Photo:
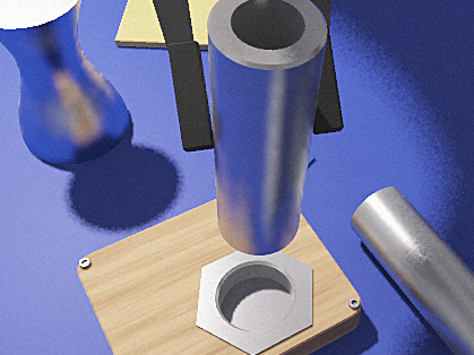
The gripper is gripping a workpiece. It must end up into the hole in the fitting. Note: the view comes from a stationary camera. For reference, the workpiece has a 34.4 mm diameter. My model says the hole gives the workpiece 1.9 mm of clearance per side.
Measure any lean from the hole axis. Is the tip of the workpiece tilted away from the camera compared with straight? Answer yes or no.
yes
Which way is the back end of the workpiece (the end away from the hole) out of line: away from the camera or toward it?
Toward it
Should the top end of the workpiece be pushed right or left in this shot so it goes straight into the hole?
Left.
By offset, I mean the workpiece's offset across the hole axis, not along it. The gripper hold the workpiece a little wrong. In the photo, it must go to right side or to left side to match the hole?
Left side
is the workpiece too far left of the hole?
no
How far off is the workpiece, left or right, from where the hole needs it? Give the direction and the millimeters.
5 mm right
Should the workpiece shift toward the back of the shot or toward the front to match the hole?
Toward the back
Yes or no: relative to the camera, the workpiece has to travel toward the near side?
No
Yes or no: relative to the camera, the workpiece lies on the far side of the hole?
No
